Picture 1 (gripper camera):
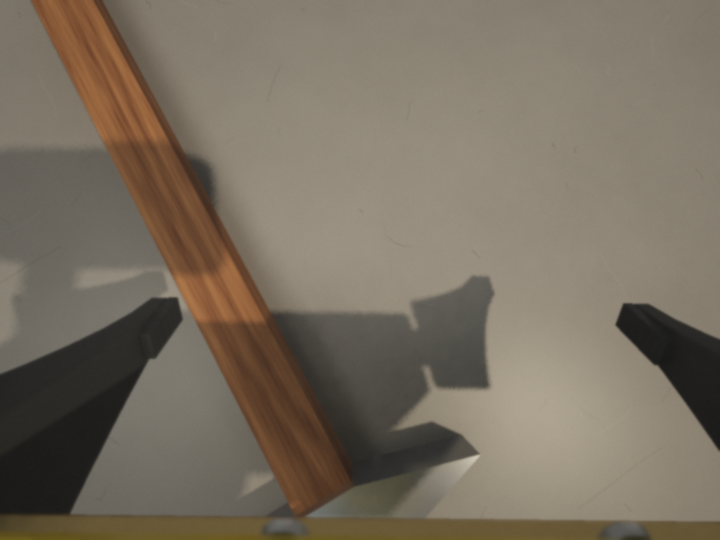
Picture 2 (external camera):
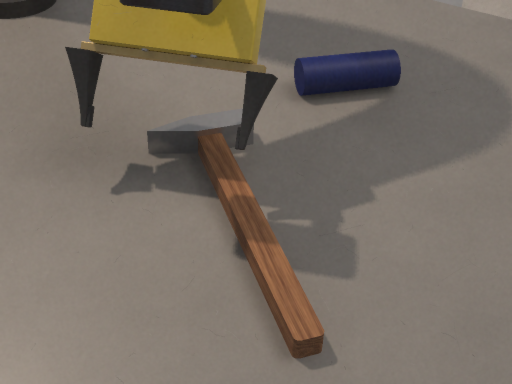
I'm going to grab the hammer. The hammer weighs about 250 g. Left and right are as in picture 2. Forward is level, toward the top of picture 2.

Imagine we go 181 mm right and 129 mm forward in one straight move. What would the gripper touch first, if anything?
Nothing
